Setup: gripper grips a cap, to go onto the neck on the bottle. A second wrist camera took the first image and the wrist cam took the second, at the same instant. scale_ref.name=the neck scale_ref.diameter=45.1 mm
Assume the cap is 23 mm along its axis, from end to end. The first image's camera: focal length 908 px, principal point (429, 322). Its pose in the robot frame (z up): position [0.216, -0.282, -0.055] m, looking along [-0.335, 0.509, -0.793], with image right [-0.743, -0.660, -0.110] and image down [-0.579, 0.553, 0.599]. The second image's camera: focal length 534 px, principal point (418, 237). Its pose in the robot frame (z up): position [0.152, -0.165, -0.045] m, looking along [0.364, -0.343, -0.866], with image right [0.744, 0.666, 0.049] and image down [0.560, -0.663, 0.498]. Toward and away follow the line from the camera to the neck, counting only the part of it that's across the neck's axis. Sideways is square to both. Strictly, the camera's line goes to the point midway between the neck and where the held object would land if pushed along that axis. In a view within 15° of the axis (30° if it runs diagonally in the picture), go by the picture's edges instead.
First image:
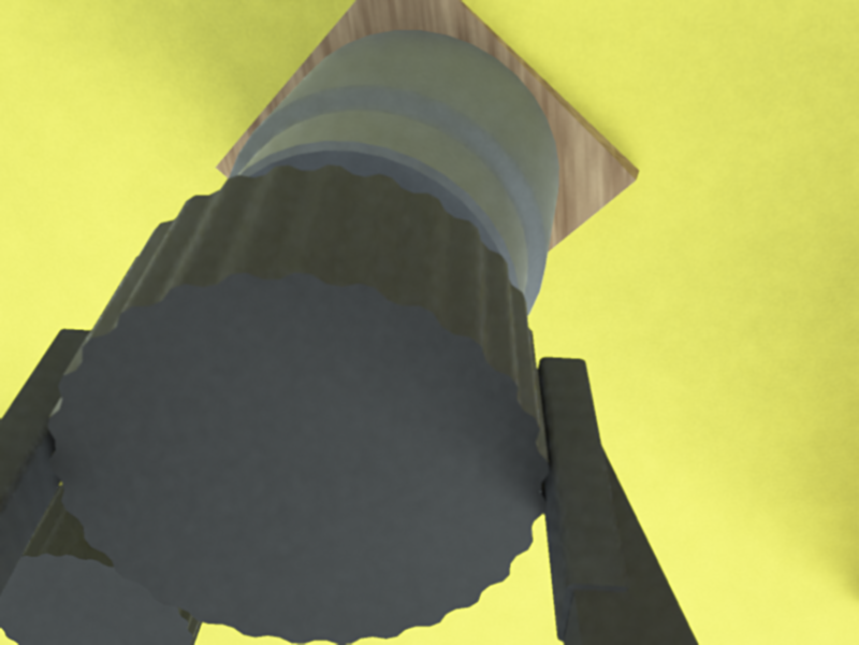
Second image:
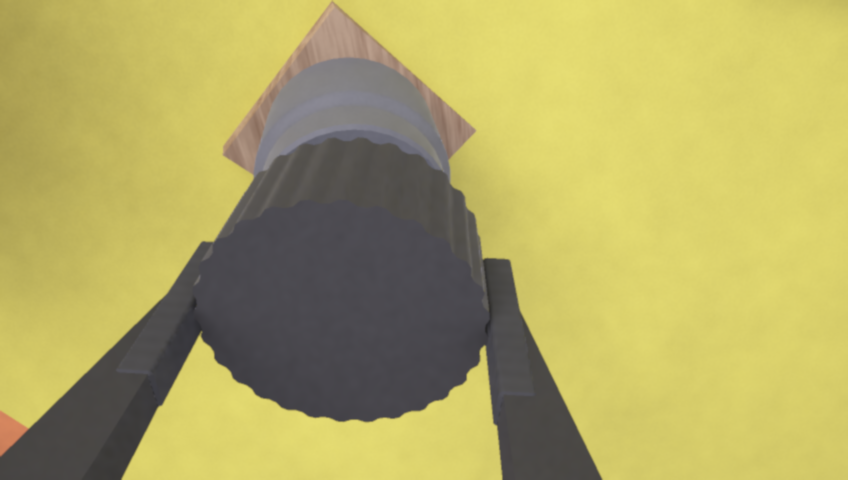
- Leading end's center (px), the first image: (327, 355)
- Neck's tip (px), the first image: (354, 299)
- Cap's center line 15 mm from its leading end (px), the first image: (310, 434)
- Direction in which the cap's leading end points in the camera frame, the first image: [0.03, -0.55, 0.83]
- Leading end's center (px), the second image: (358, 251)
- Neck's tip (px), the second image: (356, 217)
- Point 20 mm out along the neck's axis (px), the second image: (359, 270)
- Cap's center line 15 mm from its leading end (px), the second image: (348, 297)
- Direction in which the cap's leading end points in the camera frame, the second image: [0.03, -0.55, 0.83]
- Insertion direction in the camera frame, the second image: [-0.13, -0.55, 0.82]
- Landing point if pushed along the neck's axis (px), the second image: (356, 217)
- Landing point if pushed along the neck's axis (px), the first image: (354, 299)
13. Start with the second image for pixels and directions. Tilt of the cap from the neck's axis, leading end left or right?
Right
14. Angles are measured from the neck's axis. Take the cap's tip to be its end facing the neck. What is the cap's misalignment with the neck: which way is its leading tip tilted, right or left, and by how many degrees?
Right, 9 degrees
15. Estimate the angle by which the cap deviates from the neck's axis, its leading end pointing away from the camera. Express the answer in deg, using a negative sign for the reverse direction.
0
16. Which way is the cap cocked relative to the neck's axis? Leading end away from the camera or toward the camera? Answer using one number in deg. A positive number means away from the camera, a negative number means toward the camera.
0
